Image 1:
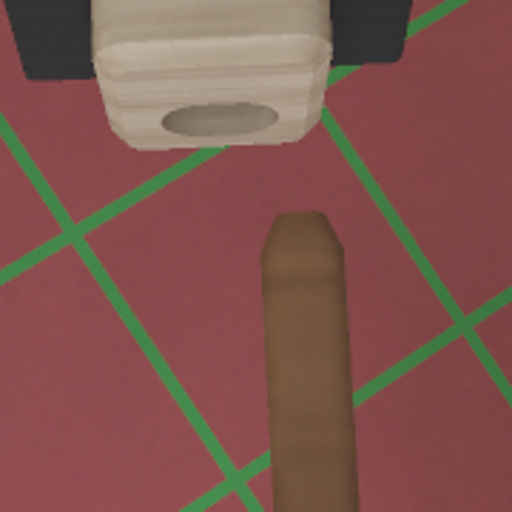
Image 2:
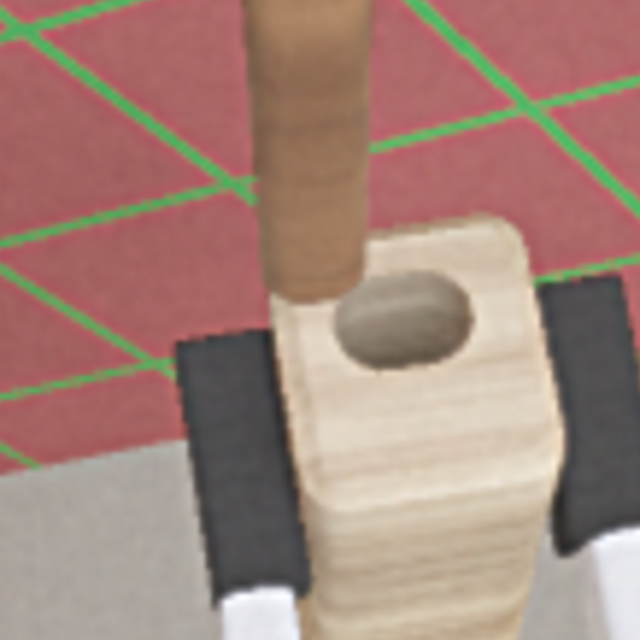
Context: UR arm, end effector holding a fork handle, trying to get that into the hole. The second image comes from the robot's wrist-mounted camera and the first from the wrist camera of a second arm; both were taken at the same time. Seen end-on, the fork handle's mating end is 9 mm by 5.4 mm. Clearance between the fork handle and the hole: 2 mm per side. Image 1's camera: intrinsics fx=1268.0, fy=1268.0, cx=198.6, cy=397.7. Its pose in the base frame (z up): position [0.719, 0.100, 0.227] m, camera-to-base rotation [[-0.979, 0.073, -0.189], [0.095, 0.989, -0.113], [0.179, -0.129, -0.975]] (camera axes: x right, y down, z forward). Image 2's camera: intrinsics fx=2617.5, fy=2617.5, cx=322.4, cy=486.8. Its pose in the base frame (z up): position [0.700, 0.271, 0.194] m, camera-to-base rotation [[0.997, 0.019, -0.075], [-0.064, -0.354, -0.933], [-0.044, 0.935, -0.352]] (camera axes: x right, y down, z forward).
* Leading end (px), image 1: x=300, y=216
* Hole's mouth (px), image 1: x=219, y=120
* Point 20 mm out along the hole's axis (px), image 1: x=228, y=298
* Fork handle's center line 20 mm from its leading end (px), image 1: x=310, y=399
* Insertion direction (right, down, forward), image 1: [-0.04, -0.99, 0.15]
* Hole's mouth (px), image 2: x=403, y=320
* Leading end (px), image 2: x=313, y=287
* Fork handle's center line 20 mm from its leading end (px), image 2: x=311, y=186
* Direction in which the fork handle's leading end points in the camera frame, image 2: [0.01, 0.33, 0.95]
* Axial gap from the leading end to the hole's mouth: 11.4 mm
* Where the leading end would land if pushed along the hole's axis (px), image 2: x=315, y=337
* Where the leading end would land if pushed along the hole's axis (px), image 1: x=294, y=115
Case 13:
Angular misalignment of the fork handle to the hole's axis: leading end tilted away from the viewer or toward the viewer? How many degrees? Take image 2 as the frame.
0.0°
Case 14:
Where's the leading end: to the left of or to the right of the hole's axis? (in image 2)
Left
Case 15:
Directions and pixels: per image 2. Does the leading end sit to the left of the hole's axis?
Yes
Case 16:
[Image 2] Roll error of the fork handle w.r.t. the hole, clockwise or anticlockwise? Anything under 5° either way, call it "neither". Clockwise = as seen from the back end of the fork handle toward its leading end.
neither
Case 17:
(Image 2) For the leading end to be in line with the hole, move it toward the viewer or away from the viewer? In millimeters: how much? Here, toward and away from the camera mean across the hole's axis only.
1.8 mm away
